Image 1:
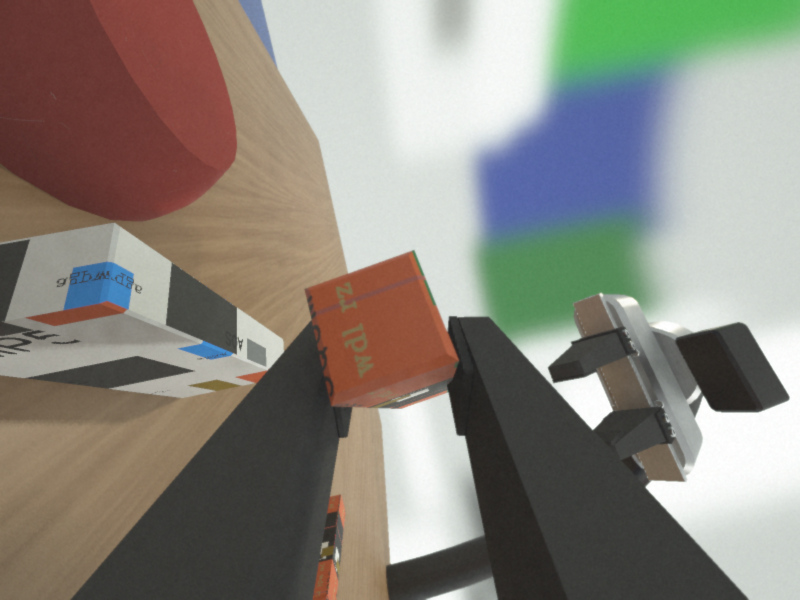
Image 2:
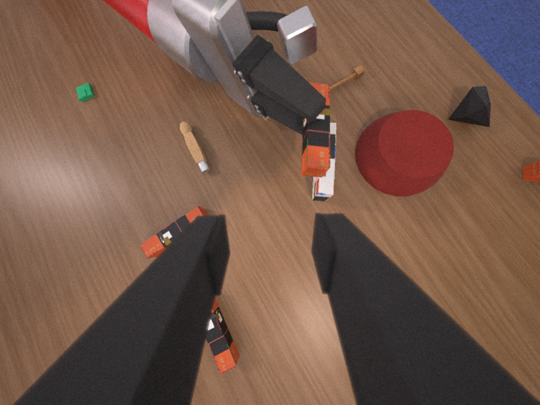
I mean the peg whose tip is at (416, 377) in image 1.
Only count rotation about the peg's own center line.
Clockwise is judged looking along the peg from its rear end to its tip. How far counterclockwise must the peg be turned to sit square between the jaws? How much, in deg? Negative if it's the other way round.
-17
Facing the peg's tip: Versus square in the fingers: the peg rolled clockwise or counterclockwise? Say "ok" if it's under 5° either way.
clockwise
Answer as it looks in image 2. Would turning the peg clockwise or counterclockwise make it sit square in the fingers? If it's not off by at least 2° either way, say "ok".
counterclockwise
